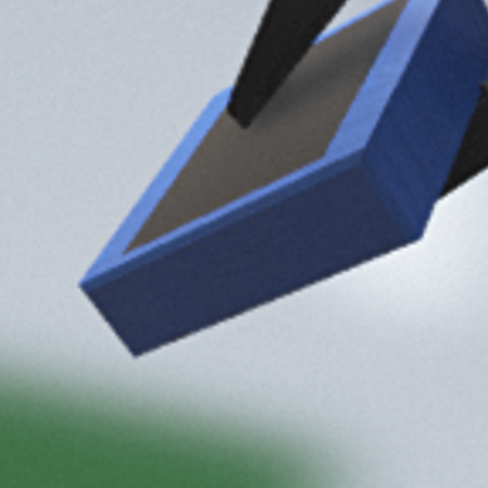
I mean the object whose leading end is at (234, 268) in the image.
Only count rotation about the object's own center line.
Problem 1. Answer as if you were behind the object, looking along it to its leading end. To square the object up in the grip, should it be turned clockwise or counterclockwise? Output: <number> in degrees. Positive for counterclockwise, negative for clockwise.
-19
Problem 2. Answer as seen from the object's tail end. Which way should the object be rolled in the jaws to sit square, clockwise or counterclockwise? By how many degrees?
clockwise, 19 deg
